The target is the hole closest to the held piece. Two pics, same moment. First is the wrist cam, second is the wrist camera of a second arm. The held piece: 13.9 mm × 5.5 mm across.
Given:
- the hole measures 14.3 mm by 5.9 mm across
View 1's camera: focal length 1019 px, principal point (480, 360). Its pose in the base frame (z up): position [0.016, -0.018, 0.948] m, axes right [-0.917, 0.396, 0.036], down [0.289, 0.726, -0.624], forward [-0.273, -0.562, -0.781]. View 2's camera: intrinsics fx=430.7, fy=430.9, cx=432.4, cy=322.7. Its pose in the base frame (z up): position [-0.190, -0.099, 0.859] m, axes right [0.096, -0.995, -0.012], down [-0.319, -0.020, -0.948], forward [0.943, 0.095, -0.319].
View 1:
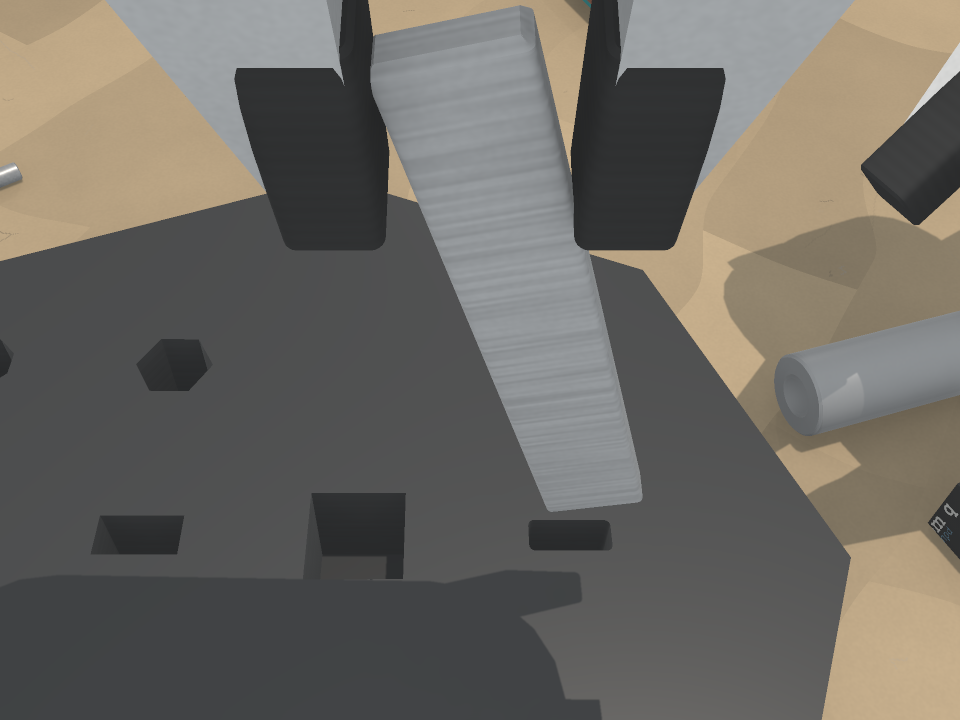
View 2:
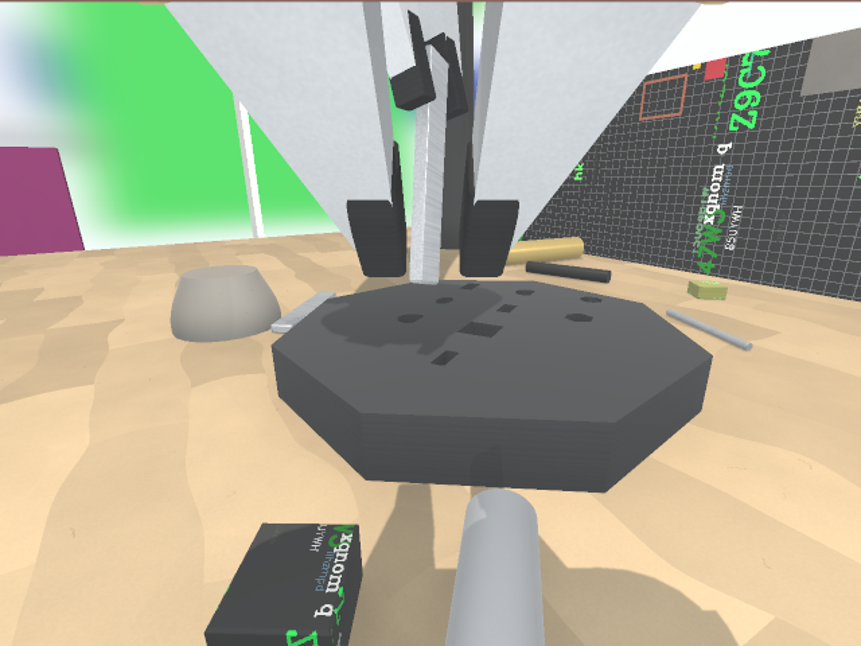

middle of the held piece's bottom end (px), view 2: (424, 283)
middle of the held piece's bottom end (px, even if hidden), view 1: (594, 492)
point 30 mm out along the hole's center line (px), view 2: (444, 281)

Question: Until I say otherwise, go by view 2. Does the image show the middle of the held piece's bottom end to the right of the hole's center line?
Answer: no
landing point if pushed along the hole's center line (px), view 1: (573, 581)
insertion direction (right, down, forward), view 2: [0.01, 0.95, 0.32]

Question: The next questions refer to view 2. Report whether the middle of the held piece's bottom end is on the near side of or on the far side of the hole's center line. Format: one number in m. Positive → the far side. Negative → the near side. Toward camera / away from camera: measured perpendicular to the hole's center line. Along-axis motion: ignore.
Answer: +0.0041

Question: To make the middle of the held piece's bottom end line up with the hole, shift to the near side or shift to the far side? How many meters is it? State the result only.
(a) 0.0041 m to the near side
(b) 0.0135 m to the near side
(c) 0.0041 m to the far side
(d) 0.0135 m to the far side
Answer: a
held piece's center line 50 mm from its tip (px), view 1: (527, 286)

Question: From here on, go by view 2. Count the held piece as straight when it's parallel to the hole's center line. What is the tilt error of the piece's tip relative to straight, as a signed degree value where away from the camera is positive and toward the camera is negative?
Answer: -16°
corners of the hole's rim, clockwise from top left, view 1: (527, 519), (609, 520), (613, 550), (529, 550)
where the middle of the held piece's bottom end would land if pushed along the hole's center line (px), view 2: (425, 353)
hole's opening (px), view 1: (570, 535)
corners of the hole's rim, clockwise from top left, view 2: (429, 363), (446, 350), (459, 352), (443, 366)
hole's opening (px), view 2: (445, 357)
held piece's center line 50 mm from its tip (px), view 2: (430, 147)

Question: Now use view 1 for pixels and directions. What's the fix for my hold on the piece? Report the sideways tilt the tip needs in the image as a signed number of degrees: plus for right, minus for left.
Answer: -14°

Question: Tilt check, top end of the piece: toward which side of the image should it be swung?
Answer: Right

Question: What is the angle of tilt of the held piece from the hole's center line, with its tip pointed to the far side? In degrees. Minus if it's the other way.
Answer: +9

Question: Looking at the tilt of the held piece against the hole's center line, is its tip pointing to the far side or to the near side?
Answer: far side
